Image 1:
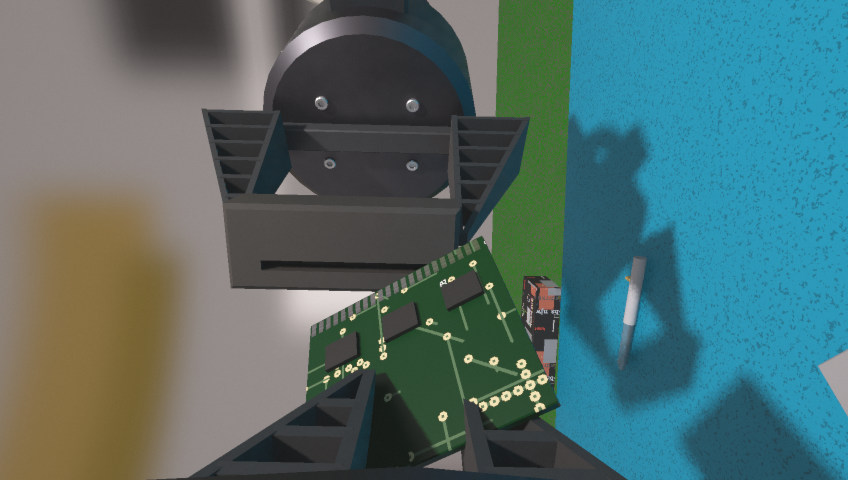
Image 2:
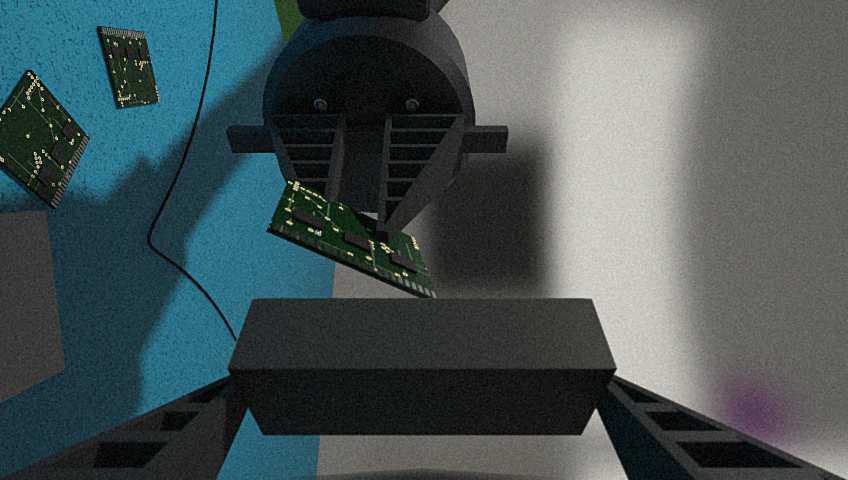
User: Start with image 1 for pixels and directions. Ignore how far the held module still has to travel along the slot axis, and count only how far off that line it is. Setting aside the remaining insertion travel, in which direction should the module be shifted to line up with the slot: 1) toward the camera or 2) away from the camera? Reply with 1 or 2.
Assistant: 2
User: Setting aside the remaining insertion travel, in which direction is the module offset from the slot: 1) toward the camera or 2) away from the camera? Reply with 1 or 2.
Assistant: 1
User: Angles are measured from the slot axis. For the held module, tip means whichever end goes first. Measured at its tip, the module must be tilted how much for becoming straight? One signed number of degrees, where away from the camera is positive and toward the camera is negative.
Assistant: +15.8°
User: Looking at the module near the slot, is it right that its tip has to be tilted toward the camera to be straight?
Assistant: No
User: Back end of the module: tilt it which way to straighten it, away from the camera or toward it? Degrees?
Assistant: Toward the camera, 15.8°
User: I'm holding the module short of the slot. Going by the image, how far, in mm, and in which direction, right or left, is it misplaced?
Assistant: 12.5 mm, right
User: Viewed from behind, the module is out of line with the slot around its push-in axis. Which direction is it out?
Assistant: Counterclockwise
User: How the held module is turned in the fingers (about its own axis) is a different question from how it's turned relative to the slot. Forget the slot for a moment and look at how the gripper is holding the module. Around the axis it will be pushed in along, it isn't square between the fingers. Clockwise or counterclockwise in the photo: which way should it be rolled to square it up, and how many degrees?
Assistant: clockwise, 30.2 degrees
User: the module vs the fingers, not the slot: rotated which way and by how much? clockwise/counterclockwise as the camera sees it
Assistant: counterclockwise, 30.2°
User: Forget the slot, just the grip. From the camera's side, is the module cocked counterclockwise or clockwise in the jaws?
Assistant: counterclockwise
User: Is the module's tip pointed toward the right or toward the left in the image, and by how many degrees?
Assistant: Toward the left, 14.7°
